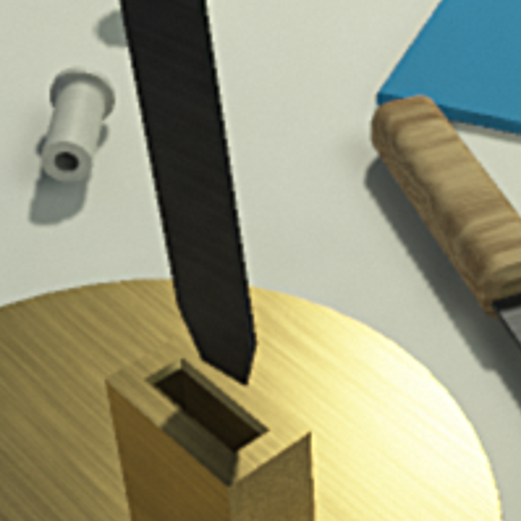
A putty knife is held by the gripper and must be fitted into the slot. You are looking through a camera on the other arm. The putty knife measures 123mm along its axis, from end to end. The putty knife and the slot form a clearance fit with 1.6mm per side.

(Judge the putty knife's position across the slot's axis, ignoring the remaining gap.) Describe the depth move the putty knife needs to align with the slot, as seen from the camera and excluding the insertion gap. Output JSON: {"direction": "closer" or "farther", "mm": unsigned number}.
{"direction": "closer", "mm": 2.7}
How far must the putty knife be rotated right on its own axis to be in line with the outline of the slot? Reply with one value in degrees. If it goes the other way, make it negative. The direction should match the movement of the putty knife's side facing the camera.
-4
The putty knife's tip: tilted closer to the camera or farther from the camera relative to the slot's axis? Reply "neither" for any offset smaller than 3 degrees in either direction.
Closer
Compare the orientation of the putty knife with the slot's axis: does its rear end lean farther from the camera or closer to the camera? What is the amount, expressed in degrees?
Farther, 4 degrees
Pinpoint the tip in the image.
(224, 372)
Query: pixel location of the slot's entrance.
(205, 404)
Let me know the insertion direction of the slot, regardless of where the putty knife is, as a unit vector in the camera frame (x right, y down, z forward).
[-0.02, 0.77, 0.64]
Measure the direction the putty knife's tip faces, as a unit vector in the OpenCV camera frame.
[0.04, 0.81, 0.59]
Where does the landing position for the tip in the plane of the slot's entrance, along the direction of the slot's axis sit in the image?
(226, 386)
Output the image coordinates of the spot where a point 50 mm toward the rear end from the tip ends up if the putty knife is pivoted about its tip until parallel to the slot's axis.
(188, 42)
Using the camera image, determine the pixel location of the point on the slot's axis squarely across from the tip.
(204, 389)
